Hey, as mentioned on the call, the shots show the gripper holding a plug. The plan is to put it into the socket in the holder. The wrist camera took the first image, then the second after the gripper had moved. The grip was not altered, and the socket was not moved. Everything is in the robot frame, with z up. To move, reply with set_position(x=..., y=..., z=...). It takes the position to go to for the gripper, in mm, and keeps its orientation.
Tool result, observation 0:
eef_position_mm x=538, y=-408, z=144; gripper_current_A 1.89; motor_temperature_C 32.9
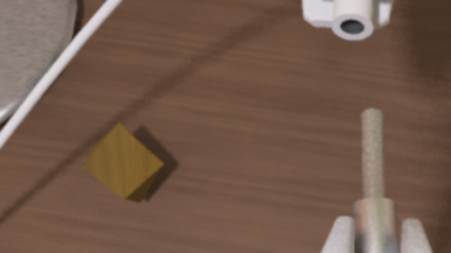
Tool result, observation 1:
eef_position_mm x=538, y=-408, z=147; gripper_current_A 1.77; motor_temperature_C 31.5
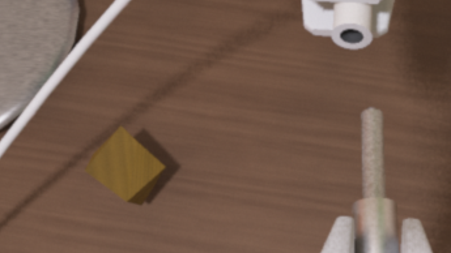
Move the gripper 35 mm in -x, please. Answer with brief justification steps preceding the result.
Now at x=538, y=-408, z=147
Move by x=-35, y=0, z=0
x: 538 - 35 = 503
y: -408 + 0 = -408
z: 147 + 0 = 147
Final answer: set_position(x=503, y=-408, z=147)

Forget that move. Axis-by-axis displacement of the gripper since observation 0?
x=0, y=0, z=3

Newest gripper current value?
1.77 A
